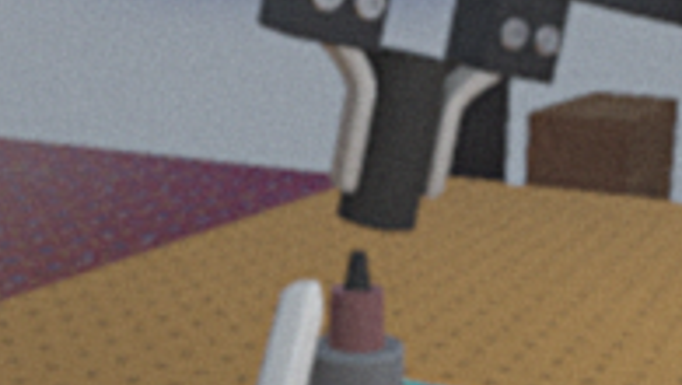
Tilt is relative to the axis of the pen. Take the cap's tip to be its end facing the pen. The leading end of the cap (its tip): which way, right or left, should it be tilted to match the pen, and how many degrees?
Right, 10°
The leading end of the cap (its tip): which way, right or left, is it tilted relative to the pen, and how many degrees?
Left, 10°
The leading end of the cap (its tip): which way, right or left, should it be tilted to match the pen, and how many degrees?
Right, 10°
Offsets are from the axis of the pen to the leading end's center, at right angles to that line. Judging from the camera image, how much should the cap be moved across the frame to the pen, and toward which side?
3 mm toward the left
